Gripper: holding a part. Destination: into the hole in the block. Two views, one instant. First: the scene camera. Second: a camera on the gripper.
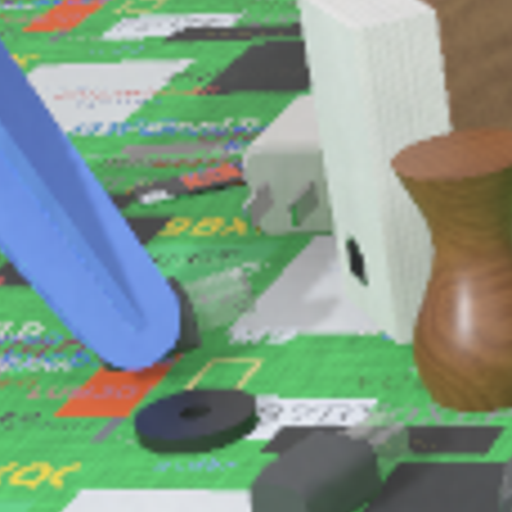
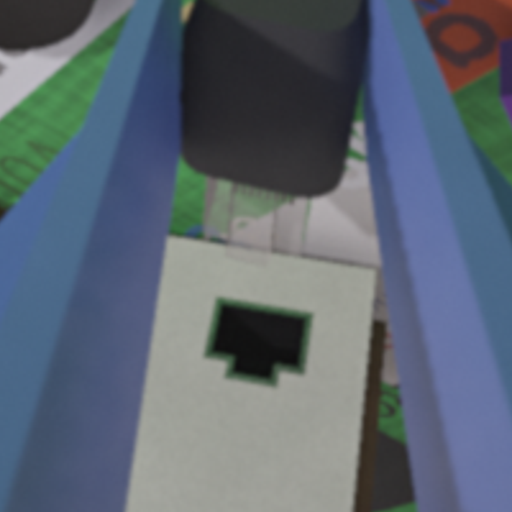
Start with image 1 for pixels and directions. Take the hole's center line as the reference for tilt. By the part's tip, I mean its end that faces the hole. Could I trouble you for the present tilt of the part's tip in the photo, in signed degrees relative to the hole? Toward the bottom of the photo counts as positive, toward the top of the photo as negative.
-3°
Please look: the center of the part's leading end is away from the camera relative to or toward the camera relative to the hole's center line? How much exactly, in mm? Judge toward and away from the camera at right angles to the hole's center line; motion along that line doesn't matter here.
Toward, 0.2 mm
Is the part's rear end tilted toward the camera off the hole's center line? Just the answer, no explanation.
No
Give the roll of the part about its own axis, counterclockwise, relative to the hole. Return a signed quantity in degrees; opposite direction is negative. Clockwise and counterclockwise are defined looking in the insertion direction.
-3
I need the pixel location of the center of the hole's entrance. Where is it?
[356, 263]
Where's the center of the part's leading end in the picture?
[248, 291]
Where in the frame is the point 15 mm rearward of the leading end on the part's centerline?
[189, 311]
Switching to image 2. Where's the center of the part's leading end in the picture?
[257, 223]
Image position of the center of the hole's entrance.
[259, 334]
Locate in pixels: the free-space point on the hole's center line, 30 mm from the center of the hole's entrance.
[259, 211]
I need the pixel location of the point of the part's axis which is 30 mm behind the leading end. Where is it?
[276, 44]
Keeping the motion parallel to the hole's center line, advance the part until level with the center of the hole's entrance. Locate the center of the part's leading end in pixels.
[257, 335]
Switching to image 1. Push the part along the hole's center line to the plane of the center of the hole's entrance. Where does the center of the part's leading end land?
[357, 263]
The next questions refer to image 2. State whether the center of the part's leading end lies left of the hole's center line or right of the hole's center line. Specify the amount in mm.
Left, 0.2 mm
